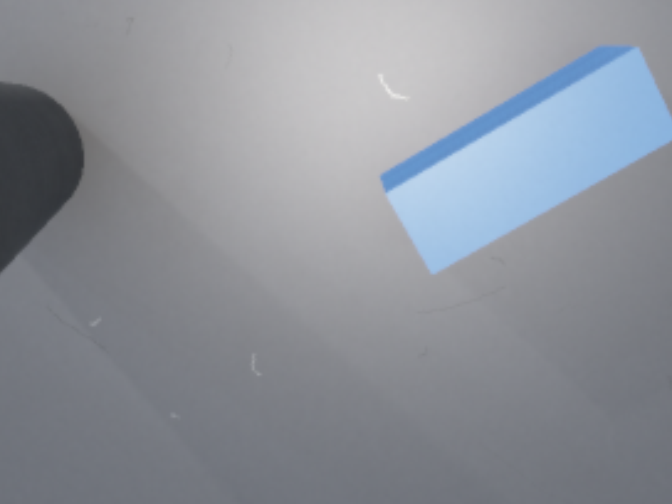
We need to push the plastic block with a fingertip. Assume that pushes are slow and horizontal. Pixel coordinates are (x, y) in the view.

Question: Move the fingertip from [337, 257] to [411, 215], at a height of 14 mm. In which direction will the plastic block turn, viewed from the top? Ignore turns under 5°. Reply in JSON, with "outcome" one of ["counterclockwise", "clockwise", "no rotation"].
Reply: {"outcome": "no rotation"}
